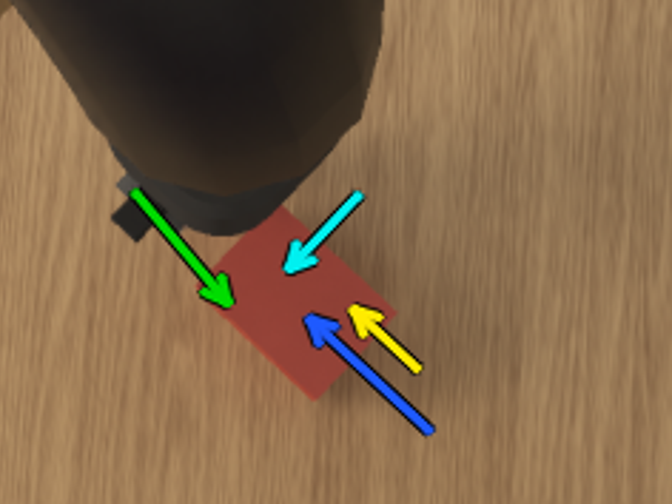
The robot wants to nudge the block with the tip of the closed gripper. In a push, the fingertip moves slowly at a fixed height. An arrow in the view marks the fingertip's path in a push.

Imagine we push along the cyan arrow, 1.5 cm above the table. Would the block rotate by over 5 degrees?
Yes
